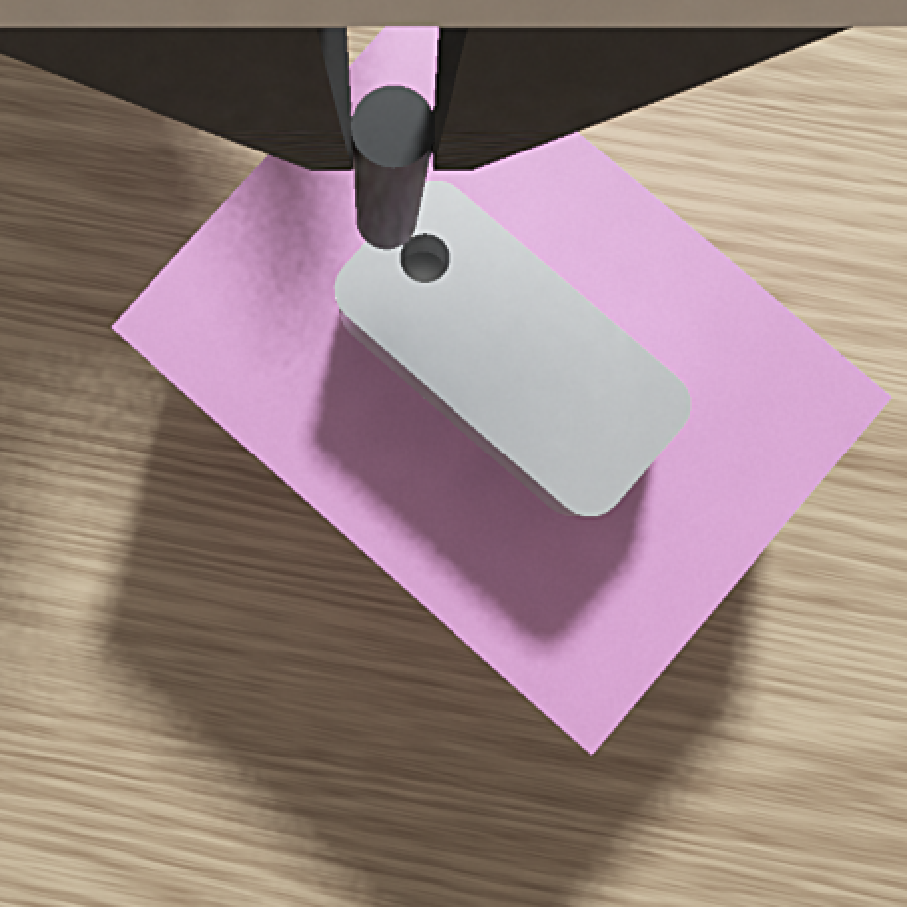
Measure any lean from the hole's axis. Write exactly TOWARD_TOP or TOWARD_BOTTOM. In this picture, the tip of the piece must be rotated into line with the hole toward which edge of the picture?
TOWARD_BOTTOM

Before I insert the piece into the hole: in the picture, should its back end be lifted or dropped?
Lifted

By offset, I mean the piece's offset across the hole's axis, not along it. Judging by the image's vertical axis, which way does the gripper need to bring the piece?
Up

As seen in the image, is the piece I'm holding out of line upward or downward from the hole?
downward

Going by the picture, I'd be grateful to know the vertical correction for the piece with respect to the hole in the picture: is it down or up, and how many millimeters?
Up, 3.3 mm

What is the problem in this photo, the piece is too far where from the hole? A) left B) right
A

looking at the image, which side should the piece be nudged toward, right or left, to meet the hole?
right
